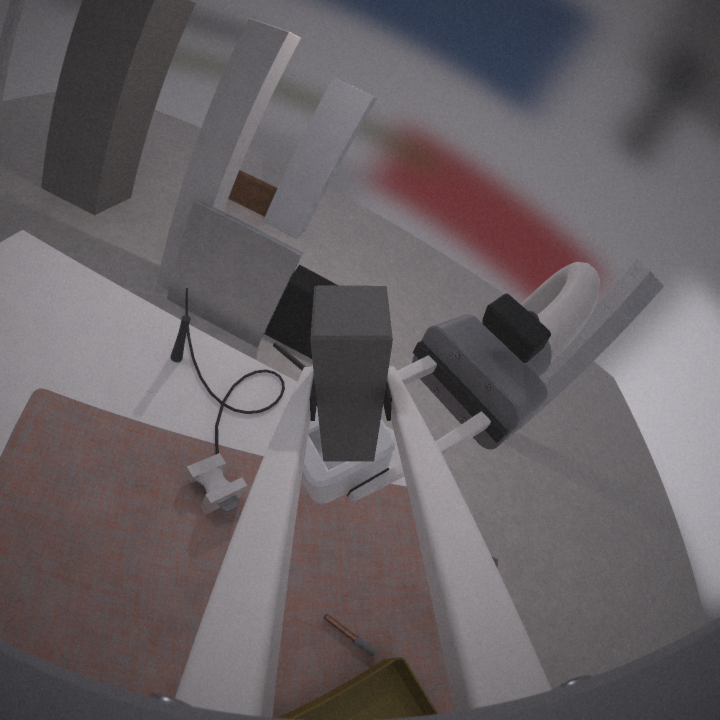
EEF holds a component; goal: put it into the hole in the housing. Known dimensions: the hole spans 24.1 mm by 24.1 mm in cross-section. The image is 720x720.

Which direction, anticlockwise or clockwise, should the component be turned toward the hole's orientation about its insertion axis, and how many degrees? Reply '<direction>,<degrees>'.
anticlockwise,29
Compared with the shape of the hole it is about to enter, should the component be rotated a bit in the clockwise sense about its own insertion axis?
No
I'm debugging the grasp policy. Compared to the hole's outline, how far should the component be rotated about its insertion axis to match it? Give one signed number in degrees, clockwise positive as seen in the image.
-29°
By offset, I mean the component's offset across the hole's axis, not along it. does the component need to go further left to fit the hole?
yes
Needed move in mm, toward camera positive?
-12.3 mm
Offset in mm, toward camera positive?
12.3 mm
